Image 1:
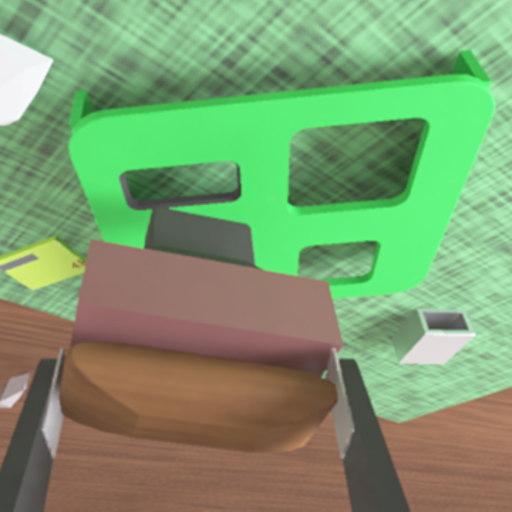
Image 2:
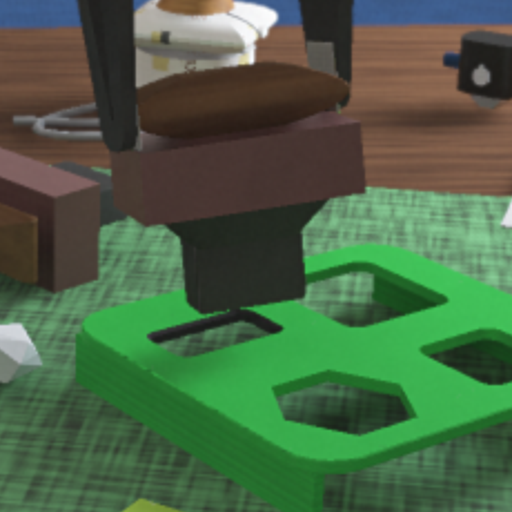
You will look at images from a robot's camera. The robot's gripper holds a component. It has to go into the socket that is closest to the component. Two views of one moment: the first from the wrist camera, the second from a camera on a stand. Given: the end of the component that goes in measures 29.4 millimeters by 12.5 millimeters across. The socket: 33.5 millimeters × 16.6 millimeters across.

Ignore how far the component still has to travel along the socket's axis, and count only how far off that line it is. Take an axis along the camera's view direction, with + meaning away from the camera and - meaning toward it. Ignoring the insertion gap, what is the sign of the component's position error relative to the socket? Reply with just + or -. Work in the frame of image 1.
+

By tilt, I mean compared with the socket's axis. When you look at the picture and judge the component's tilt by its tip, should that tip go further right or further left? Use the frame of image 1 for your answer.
The tip should go further left.

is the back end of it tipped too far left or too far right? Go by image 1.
left

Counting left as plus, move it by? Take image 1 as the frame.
4.4 mm

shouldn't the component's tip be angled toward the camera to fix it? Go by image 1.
yes

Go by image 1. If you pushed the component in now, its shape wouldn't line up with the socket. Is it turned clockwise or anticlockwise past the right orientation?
It's turned clockwise past it.

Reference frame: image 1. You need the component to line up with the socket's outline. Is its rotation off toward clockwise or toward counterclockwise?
It's off toward clockwise.

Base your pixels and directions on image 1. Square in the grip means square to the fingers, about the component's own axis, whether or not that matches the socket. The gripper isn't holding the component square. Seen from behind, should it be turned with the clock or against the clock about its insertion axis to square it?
It should be turned against the clock.
